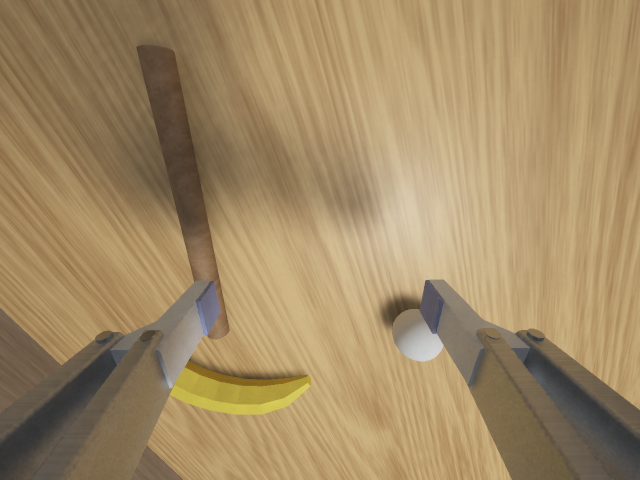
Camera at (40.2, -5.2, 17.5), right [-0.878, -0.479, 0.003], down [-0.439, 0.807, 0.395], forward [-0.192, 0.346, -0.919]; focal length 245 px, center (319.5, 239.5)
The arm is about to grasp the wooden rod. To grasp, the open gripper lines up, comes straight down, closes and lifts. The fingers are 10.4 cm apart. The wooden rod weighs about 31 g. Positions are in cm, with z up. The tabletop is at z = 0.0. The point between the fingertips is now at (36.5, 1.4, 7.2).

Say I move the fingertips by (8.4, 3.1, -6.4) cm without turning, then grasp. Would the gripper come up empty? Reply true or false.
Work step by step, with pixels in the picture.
Open fingertips: (126, 228) and (269, 228)
Their height above the table: 0.8 cm
Way in: clear.
The fingers overlap it by 1.0 cm from their tips.
Width at the pads: 1.7 cm
Once gripped, the pads press on it head-on.
Weight: about 31 g
Center of mass: (194, 223), 0.5 cm horizontally from the middle of where it's gripped
The pads can hold that.
Answer: false

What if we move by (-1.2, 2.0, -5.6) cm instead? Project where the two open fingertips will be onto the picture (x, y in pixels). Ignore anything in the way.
(251, 277) and (389, 276)
